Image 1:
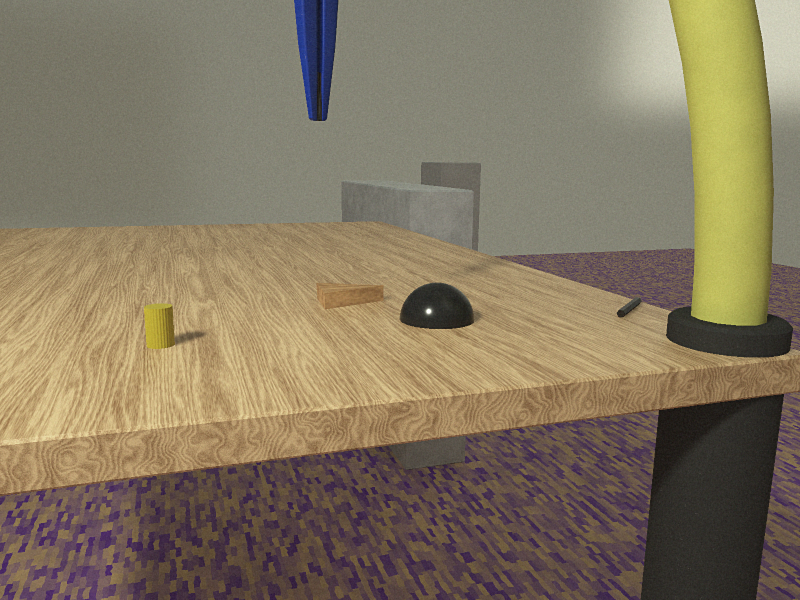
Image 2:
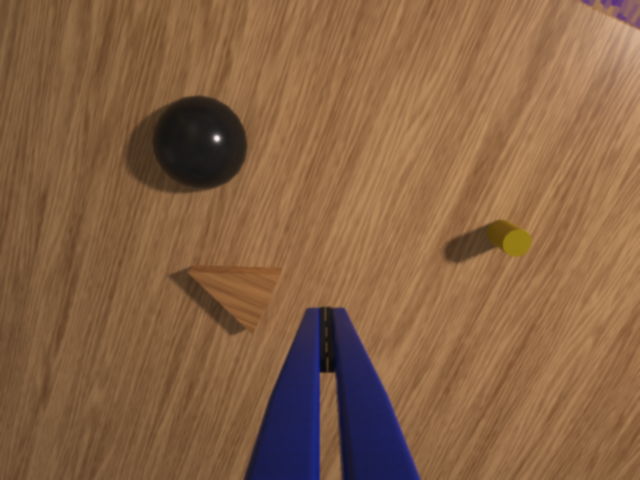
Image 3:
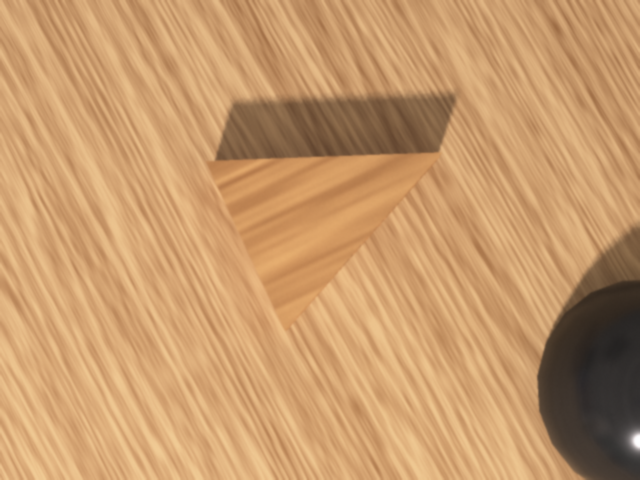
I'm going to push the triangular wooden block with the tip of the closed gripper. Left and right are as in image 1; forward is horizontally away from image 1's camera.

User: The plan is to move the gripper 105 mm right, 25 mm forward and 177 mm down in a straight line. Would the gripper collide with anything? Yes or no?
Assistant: Yes
